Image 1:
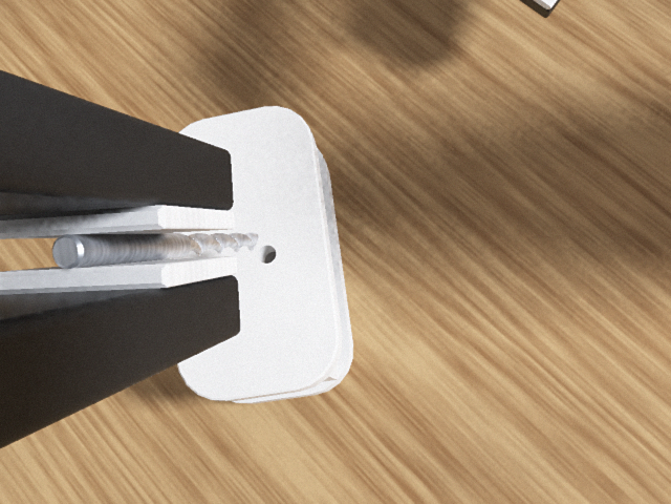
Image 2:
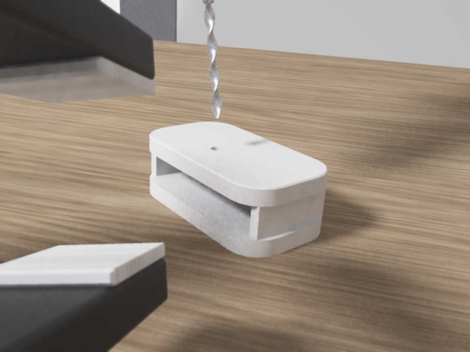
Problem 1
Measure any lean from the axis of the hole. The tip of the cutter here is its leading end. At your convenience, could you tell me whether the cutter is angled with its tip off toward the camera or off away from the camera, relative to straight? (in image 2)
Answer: Toward

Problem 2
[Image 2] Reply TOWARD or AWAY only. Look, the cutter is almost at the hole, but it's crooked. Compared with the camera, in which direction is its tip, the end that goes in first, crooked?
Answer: TOWARD

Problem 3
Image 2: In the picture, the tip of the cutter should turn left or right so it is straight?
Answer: left

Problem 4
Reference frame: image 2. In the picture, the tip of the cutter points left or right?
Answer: right
